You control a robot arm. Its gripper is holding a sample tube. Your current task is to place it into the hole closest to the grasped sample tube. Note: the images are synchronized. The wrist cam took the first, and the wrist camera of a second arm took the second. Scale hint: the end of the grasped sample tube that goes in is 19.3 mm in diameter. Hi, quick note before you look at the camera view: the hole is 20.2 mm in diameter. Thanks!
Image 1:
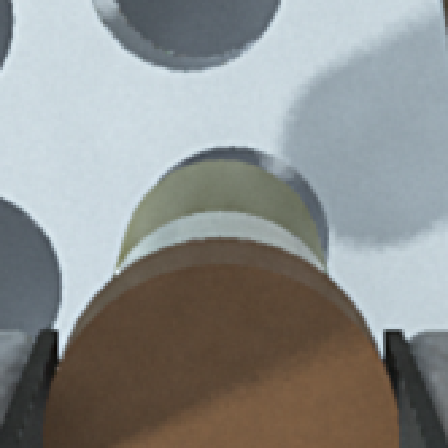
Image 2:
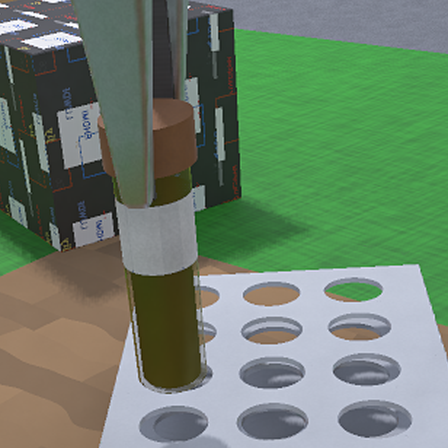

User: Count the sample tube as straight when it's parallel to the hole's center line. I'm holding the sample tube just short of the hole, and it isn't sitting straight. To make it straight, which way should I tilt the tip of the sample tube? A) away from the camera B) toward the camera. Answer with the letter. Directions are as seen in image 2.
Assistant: B
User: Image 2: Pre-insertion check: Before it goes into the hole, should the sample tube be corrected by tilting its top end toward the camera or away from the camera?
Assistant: Its top end should be tilted 3.2° away from the camera.
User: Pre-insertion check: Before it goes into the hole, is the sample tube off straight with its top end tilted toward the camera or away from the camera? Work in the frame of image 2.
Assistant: Its top end is tilted 3.2° toward the camera.
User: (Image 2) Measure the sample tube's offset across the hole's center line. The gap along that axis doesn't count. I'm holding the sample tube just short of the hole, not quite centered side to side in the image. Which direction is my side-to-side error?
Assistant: Rightward.
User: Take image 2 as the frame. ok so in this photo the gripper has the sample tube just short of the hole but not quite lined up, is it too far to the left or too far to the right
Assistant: too far to the right
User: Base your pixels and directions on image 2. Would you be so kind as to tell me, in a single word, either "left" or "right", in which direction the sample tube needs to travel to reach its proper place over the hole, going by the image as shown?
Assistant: left
